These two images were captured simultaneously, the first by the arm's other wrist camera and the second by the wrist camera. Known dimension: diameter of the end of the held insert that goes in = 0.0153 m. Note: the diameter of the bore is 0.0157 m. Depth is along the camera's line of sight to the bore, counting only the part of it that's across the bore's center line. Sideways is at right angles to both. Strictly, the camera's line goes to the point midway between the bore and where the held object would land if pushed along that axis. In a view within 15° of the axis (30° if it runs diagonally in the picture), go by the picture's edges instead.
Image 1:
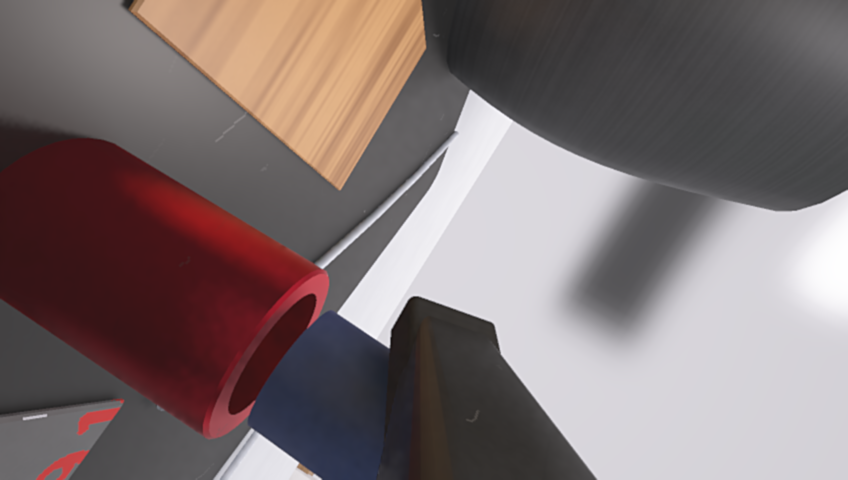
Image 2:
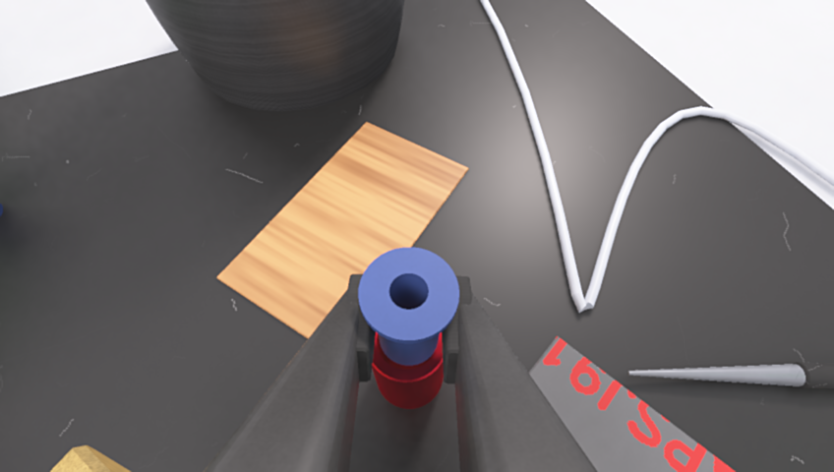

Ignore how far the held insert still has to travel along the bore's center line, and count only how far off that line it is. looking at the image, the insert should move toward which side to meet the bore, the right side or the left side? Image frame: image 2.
the left side
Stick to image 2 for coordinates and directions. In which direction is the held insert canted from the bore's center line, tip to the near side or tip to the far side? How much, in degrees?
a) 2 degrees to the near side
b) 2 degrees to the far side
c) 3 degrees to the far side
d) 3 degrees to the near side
b
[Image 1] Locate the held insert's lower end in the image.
(294, 366)
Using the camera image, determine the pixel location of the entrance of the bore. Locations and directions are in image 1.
(276, 352)
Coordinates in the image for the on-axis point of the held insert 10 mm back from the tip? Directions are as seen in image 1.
(365, 416)
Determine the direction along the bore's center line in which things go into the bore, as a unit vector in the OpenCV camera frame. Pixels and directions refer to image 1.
[-0.86, -0.50, 0.11]
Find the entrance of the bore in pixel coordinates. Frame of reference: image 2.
(406, 339)
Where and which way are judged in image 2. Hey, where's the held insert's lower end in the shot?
(408, 335)
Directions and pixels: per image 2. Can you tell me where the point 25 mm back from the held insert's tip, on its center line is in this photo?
(408, 296)
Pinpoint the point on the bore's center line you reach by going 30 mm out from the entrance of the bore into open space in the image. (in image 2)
(402, 289)
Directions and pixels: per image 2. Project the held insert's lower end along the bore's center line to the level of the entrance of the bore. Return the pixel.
(409, 338)
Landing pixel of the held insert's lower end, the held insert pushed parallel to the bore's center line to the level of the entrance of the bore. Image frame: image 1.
(276, 354)
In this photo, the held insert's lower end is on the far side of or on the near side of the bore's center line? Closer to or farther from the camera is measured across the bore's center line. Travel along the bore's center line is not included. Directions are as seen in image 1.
Far side
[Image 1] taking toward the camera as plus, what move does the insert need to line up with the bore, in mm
+1 mm
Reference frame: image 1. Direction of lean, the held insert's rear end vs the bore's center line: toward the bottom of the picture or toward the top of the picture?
Down
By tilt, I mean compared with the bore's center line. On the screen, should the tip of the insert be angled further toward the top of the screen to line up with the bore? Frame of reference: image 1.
No
